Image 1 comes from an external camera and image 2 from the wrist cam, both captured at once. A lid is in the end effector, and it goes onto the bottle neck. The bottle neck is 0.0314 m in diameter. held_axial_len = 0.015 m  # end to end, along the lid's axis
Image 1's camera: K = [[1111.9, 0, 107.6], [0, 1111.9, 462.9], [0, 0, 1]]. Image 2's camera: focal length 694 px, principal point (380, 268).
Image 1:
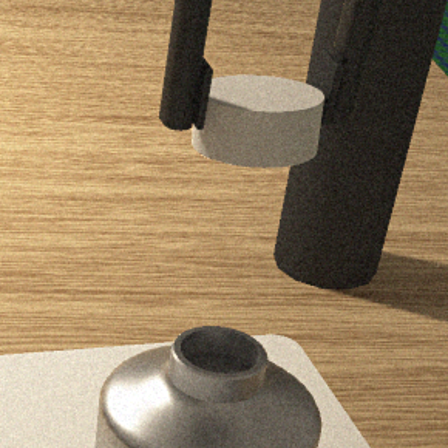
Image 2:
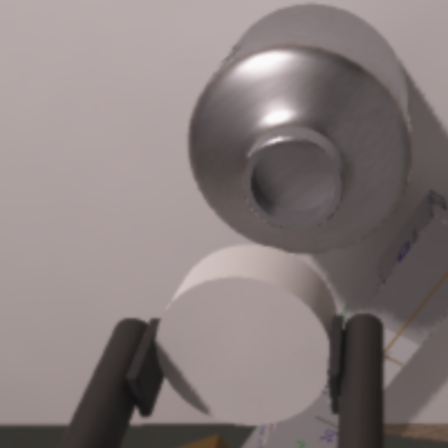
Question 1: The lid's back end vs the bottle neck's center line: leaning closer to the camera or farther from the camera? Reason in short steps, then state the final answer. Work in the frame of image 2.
If it were straight, the lid would be seen about 37° from end-on
It's seen about 32° from end-on
Its back end leans 37 - 32 = 5° closer to the camera, so its leading end points farther from the camera
Answer: Closer

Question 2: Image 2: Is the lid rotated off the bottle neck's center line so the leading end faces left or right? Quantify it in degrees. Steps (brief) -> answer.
Leading end at (258, 317)
10 mm back along its center line: (249, 341)
If it were straight, that would be at (250, 345)
The difference has a component of 2.6 px left
At about 4.85 px/mm, that's 2.6 / 4.85 = 0.5 mm
Its back end leans asin(0.5 / 10) = 3° that way, so its leading end points right
Answer: Right, 3°
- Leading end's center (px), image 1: (254, 147)
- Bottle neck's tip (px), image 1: (219, 350)
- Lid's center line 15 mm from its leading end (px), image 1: (259, 93)
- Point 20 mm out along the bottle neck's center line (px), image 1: (228, 297)
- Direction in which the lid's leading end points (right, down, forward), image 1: [-0.03, 0.83, 0.56]
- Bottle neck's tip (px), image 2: (292, 186)
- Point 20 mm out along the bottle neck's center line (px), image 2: (284, 216)
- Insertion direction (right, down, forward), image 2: [0.00, -0.52, 0.85]
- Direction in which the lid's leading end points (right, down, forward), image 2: [0.03, -0.44, 0.90]
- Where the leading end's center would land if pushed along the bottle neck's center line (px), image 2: (292, 185)
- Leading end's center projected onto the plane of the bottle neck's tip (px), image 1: (219, 350)

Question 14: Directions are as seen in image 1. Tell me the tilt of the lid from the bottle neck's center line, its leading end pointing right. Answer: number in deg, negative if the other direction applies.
4
